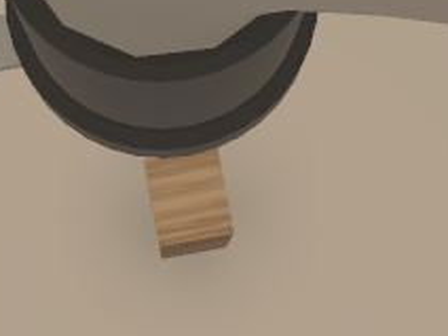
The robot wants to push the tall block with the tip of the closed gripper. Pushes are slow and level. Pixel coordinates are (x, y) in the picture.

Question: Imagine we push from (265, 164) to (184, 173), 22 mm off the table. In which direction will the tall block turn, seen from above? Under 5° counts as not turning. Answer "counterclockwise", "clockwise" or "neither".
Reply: counterclockwise
